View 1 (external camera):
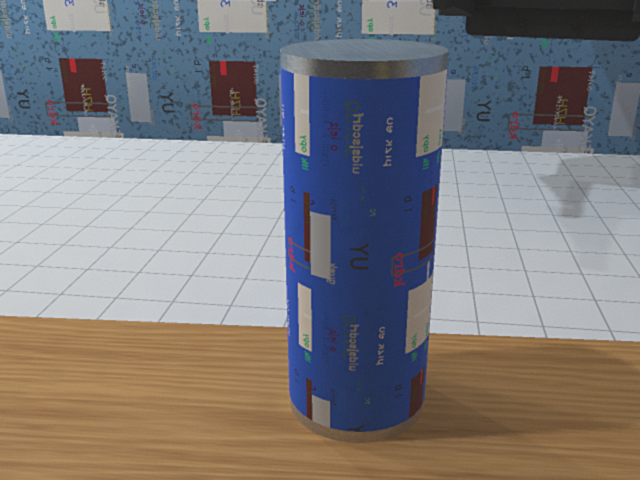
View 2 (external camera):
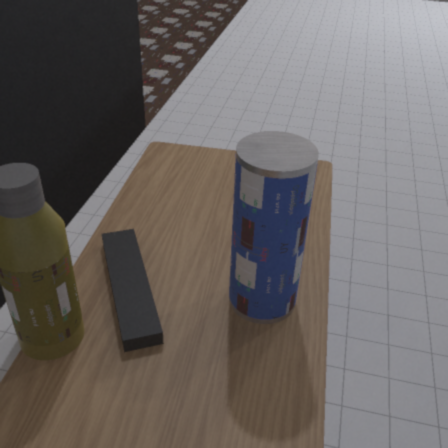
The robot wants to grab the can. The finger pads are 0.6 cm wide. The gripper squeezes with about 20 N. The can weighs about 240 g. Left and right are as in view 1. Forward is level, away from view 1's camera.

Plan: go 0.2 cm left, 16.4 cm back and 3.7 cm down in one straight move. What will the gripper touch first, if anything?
Nothing
